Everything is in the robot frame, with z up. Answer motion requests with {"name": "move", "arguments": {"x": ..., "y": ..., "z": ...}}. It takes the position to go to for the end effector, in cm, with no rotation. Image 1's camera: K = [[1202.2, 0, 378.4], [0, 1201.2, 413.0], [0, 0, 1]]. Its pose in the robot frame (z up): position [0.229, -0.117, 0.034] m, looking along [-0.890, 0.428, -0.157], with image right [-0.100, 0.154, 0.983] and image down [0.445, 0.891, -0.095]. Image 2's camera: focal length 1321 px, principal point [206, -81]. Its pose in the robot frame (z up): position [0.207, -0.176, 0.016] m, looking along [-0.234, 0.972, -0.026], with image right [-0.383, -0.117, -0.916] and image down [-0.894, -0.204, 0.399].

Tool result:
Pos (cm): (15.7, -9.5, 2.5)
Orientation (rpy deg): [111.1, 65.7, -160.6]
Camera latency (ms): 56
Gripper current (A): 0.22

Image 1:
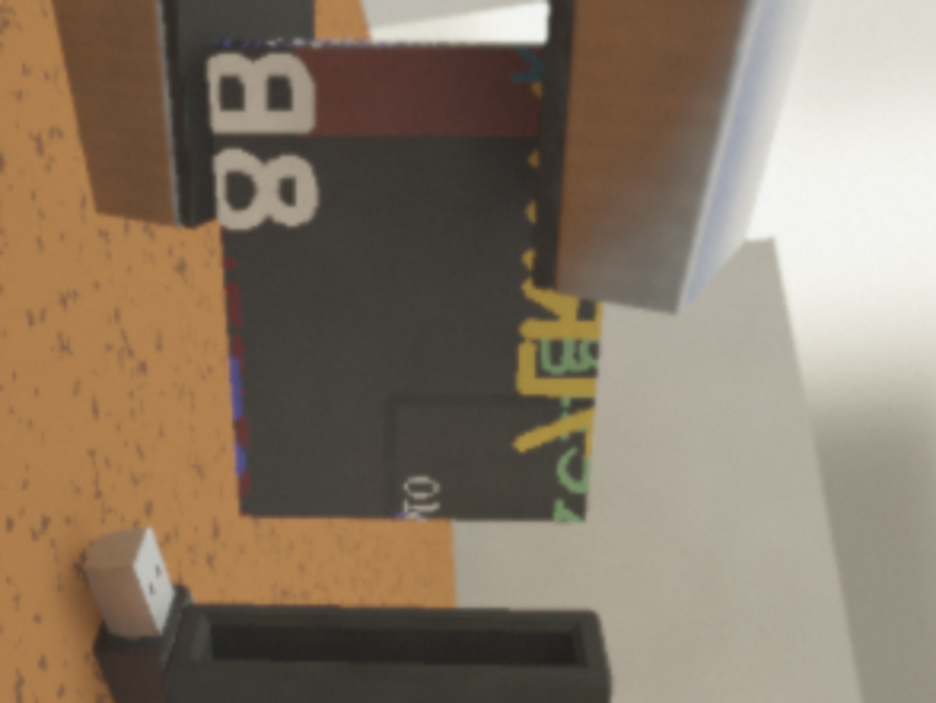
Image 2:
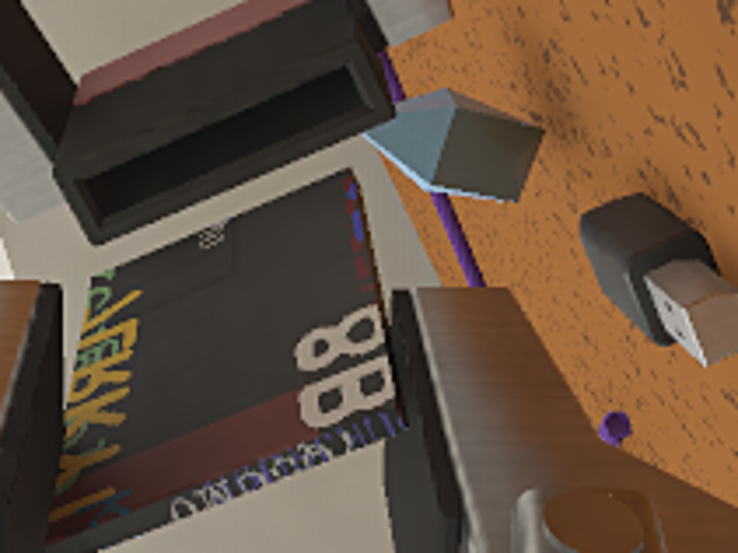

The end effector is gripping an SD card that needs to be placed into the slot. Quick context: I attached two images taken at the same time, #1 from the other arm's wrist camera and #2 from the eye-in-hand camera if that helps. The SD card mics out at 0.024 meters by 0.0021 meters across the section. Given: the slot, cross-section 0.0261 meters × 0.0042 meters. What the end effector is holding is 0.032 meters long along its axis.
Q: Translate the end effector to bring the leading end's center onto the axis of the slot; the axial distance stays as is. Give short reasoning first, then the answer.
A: Now at (15.7, -9.5, 2.5)
Move by (0.4, 0.0, -0.1)
x: 15.7 + 0.4 = 16.1
y: -9.5 + 0.0 = -9.5
z: 2.5 - 0.1 = 2.4
Final answer: {"name": "move", "arguments": {"x": 16.1, "y": -9.5, "z": 2.4}}
